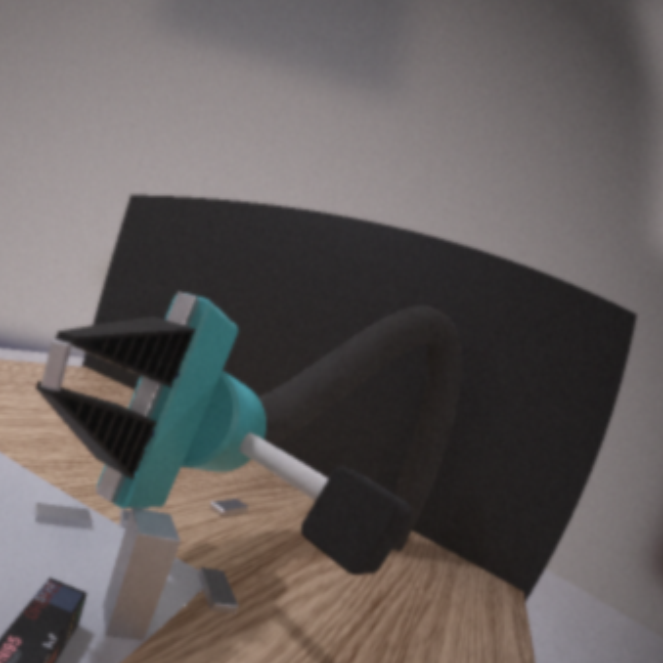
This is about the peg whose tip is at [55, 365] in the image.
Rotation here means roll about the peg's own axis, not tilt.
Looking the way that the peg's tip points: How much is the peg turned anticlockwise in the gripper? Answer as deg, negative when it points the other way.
-8
